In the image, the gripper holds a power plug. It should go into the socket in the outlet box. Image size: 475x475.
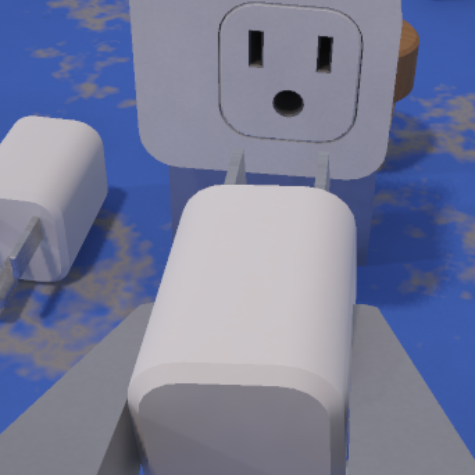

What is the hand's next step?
Roll the power plug 4° clockwise, as seen from its rear end. Move the power plug 1.9 mm left and 1.3 mm to the far side. Then guide it straight in.
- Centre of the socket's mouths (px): (289, 76)
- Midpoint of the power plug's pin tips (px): (284, 192)
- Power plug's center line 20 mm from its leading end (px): (269, 279)
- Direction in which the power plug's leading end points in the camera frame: [0.04, -0.62, 0.79]
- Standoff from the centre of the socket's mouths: 38.7 mm
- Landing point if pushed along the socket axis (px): (300, 72)
